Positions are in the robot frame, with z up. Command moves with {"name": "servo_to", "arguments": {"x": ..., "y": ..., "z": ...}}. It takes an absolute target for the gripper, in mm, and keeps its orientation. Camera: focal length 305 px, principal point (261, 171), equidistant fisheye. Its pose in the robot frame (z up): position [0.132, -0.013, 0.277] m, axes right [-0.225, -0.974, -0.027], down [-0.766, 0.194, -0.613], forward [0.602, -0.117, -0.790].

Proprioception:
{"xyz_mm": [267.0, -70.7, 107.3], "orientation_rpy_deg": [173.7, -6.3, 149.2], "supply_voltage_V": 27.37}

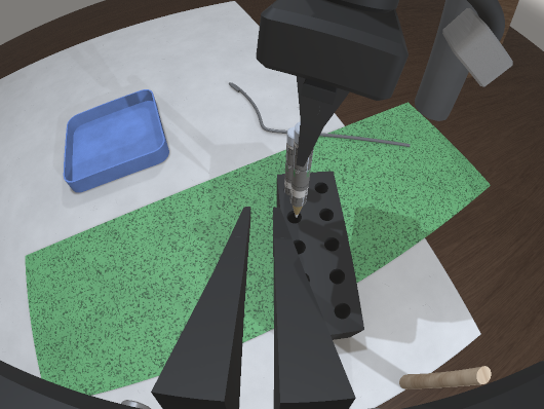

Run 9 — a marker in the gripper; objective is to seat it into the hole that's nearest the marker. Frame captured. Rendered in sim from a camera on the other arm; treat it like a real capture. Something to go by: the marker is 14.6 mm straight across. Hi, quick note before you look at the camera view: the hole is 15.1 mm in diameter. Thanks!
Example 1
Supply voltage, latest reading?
27.37 V
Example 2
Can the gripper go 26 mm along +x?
{"name": "servo_to", "arguments": {"x": 293.0, "y": -70.7, "z": 107.3}}
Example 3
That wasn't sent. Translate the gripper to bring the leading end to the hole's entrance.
{"name": "servo_to", "arguments": {"x": 272.2, "y": -70.8, "z": 98.1}}
